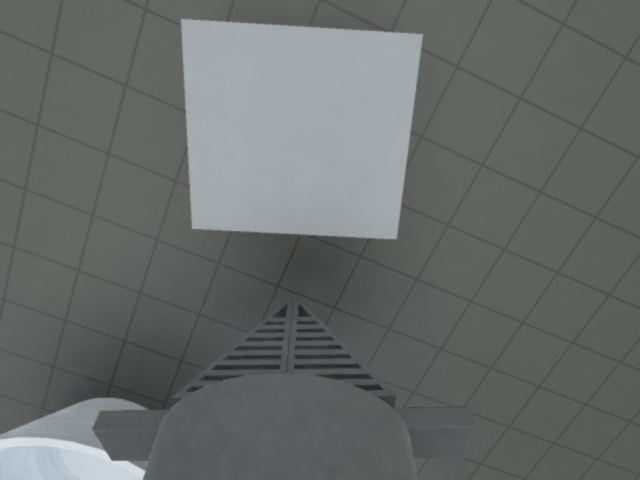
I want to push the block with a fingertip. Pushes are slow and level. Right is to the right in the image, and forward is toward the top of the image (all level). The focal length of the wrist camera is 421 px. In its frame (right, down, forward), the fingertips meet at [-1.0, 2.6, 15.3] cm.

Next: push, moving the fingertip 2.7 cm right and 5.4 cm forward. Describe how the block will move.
It slides, and turns counterclockwise by about 30° (seen from above).

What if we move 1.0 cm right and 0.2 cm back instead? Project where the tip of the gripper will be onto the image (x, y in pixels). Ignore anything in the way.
[320, 315]

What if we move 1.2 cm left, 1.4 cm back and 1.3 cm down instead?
[265, 324]
